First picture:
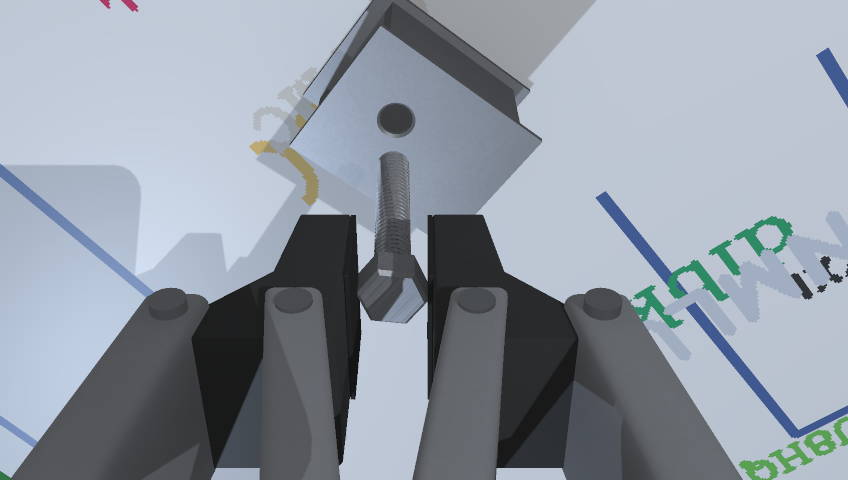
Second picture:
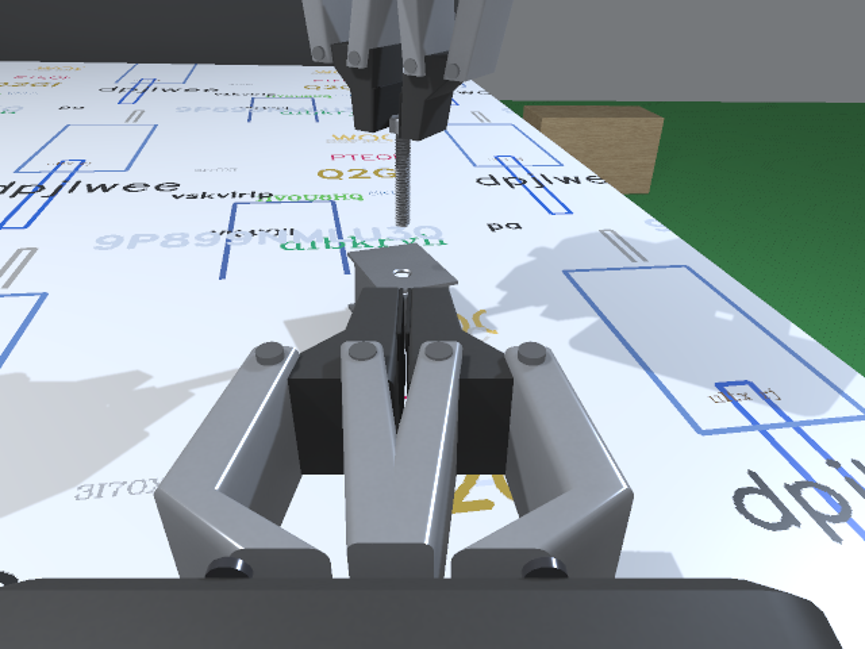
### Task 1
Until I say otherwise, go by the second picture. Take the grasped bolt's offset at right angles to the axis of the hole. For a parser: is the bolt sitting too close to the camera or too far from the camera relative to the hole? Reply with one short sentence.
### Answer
It is too close to the camera.

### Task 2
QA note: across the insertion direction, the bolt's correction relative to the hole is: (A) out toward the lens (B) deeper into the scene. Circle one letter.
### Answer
B

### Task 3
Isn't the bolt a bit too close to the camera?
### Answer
Yes
